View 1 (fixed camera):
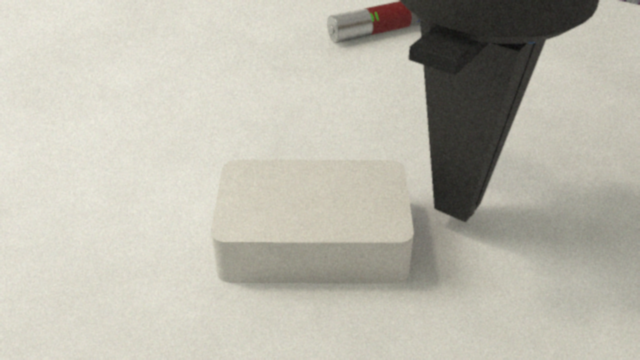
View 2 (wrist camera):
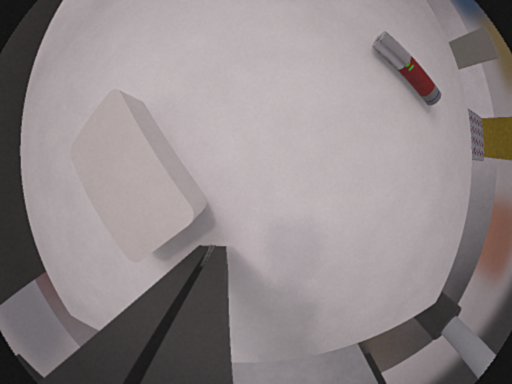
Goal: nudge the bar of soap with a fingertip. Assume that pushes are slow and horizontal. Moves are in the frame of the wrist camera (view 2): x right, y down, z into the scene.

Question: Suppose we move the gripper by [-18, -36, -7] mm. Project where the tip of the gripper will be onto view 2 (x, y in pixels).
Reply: [177, 193]

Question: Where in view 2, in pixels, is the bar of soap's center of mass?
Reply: [128, 175]

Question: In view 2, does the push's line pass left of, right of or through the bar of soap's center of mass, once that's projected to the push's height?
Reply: Right of it

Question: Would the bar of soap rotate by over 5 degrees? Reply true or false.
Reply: true

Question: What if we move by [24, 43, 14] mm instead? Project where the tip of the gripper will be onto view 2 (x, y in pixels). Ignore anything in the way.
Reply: [256, 304]

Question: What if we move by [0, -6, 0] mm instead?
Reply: [213, 246]

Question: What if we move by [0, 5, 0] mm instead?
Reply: [214, 264]
